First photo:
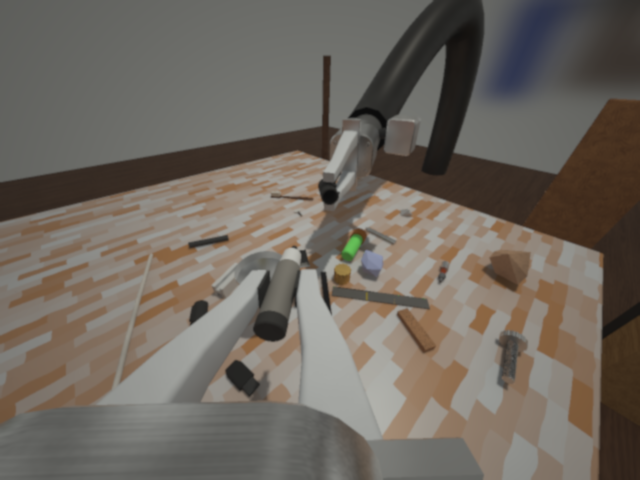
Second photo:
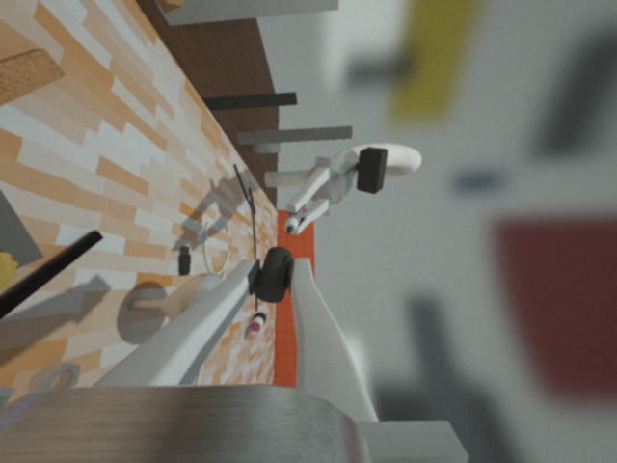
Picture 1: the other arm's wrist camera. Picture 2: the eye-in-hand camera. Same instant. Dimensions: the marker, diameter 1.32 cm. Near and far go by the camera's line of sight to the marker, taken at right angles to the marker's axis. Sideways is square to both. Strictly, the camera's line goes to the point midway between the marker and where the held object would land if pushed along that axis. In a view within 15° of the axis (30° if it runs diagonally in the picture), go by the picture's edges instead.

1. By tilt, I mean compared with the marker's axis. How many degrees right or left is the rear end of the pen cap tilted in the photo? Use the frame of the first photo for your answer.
10° left.

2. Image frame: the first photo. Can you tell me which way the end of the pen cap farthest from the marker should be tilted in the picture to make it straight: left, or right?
Right

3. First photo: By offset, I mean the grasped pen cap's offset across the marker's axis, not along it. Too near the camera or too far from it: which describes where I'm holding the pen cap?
Too near the camera.

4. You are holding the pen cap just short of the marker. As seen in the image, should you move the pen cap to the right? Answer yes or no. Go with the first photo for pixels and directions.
No

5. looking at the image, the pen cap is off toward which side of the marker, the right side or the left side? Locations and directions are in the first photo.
the right side

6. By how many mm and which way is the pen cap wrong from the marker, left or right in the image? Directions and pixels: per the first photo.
20 mm right
